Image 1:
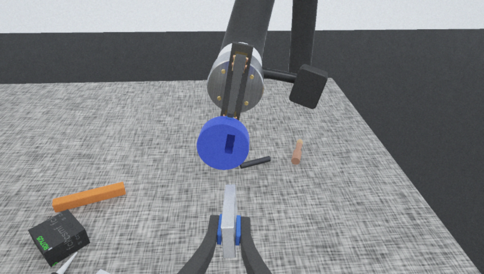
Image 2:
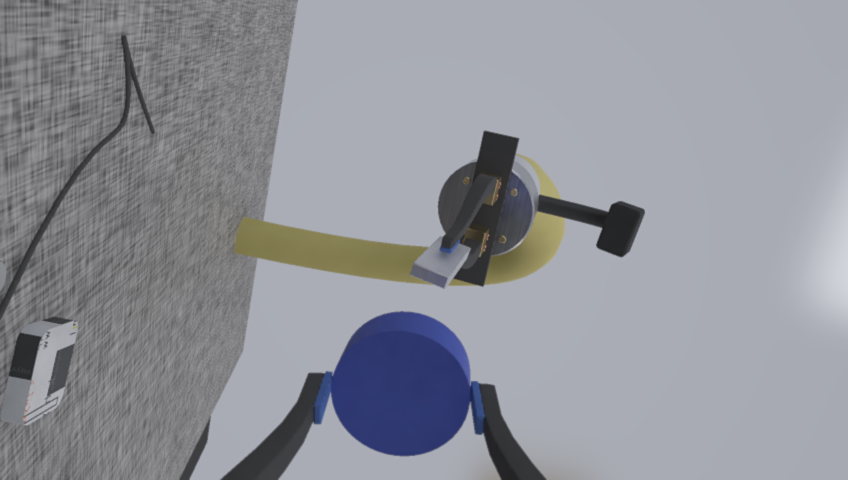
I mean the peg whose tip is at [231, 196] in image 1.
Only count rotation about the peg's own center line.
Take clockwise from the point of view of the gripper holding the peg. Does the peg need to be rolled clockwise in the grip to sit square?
Yes

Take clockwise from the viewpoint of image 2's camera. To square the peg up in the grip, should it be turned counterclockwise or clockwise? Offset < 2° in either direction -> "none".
Counterclockwise

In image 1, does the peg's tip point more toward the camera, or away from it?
Away
